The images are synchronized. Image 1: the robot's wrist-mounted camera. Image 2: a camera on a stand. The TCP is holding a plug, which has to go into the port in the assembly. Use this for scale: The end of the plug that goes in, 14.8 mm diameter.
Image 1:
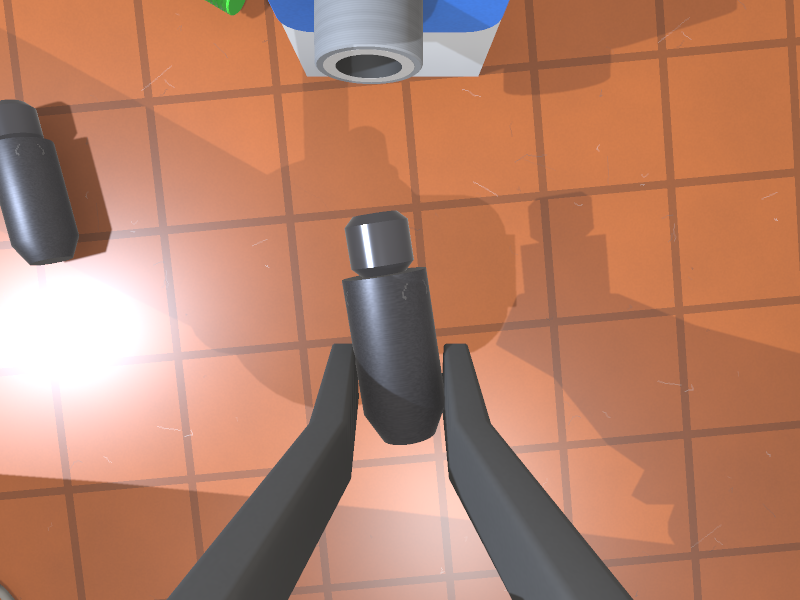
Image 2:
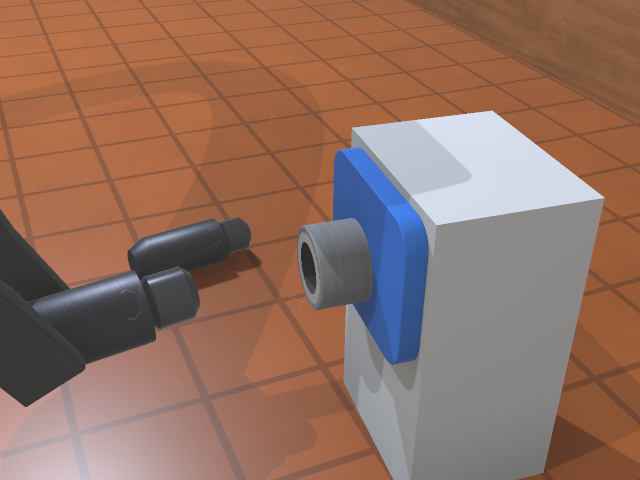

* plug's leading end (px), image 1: (374, 213)
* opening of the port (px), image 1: (368, 66)
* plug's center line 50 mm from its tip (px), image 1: (407, 421)
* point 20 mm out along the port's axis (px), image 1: (369, 155)
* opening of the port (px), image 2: (308, 268)
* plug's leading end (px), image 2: (193, 290)
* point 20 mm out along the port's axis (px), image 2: (240, 279)
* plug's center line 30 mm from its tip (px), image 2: (83, 324)
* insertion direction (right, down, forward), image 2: [0.95, -0.15, 0.28]
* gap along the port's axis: 33.3 mm
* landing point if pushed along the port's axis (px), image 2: (309, 270)
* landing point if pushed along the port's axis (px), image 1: (374, 66)
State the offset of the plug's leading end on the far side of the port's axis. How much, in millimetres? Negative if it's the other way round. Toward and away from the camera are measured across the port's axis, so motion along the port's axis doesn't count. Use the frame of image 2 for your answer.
-1.0
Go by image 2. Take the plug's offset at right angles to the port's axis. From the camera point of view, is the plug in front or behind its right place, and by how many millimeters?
In front, 1.0 mm
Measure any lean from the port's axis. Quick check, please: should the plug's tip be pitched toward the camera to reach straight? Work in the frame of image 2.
Yes
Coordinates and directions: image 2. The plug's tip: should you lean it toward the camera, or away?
toward
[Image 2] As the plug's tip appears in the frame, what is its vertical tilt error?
Tip tilted up
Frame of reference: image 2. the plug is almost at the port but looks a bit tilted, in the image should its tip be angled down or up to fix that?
its tip should be angled down.
